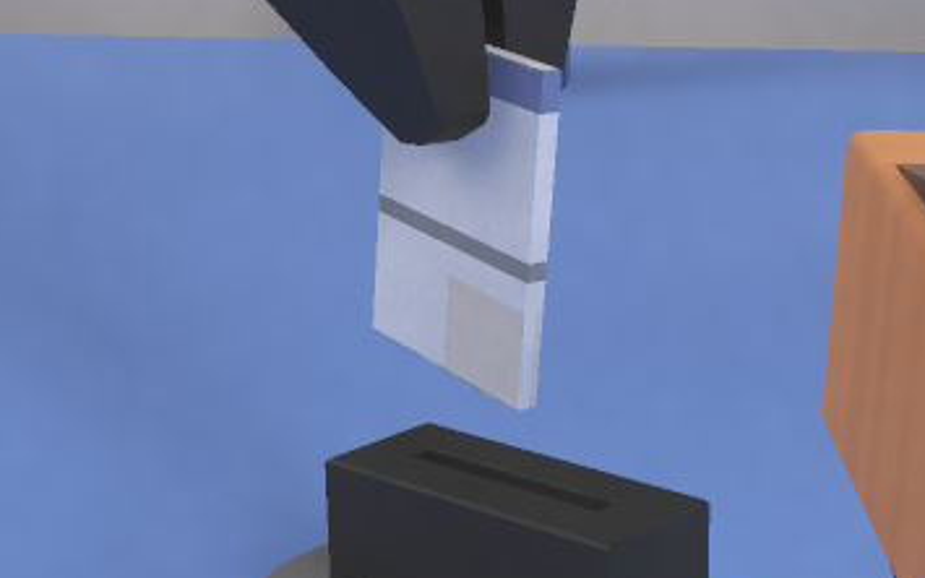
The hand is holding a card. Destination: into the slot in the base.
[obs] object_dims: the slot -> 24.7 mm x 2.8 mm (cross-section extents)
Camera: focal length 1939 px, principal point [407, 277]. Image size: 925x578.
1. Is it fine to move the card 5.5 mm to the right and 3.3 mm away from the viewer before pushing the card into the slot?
Not yet. Tilt the card's tail end 5.0 deg to the left and 4.6 deg away from the viewer, pivoting on its lower end. Twist it 11.2 deg anticlockwise, as seen from its tail end. Then make that move, and push it straight in.
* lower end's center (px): [450, 366]
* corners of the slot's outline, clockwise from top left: [411, 455], [429, 448], [615, 502], [597, 510]
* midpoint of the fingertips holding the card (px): [482, 130]
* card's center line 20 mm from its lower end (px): [462, 168]
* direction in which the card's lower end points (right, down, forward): [-0.05, 0.94, 0.33]
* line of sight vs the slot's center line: 69.5 deg
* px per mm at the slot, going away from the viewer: 3.5
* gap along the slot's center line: 12.8 mm
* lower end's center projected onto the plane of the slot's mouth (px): [454, 491]
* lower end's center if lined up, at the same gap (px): [507, 355]
